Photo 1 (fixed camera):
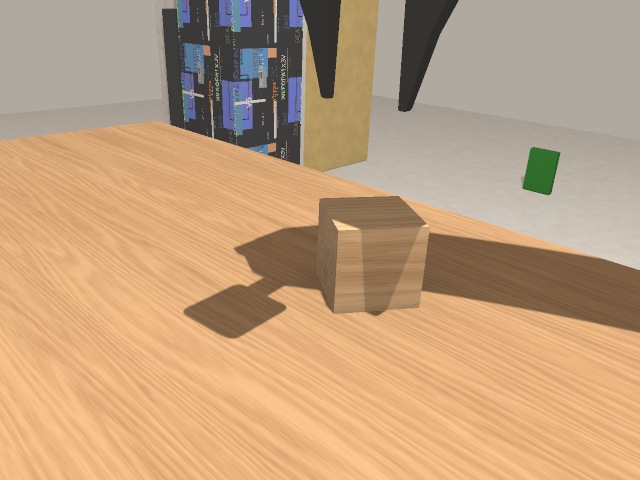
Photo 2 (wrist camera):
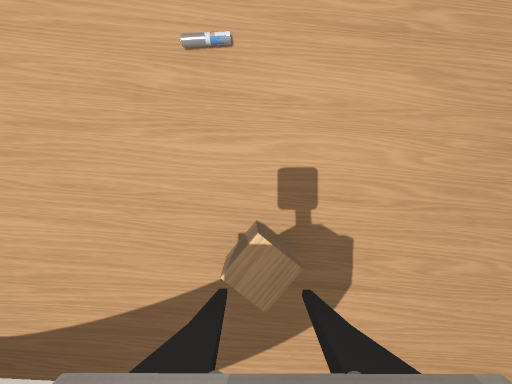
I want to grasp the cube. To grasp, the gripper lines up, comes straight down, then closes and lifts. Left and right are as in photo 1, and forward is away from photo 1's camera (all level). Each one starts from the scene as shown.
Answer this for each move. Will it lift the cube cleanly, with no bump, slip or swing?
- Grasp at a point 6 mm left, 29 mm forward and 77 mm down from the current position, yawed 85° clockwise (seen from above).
No
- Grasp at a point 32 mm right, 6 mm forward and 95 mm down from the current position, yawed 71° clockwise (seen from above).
No
